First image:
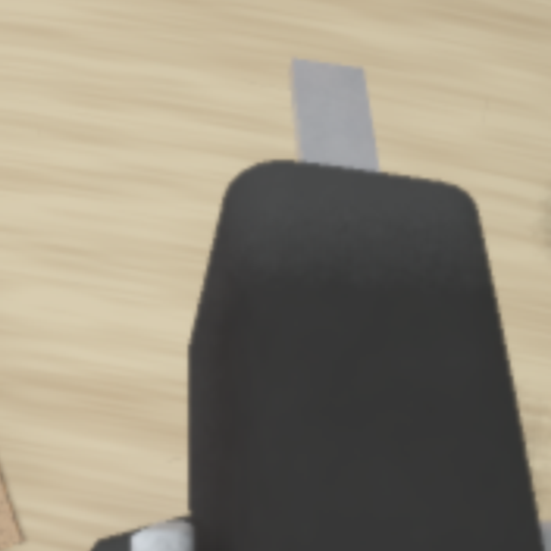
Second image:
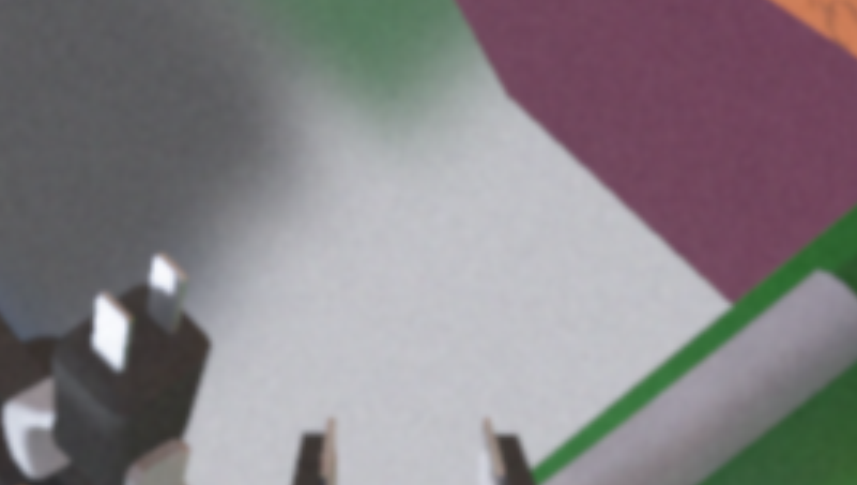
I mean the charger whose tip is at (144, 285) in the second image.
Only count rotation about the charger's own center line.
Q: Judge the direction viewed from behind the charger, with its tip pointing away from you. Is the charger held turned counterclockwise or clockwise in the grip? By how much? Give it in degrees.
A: clockwise, 8 degrees
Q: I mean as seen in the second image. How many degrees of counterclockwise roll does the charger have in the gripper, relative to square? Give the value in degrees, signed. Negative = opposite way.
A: +8
